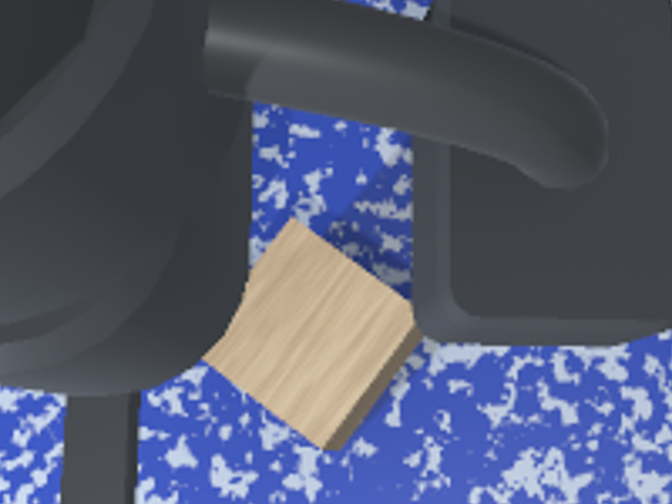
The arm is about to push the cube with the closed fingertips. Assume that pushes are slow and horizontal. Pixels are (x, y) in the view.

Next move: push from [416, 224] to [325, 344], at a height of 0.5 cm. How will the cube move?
It slides along with almost no turn.
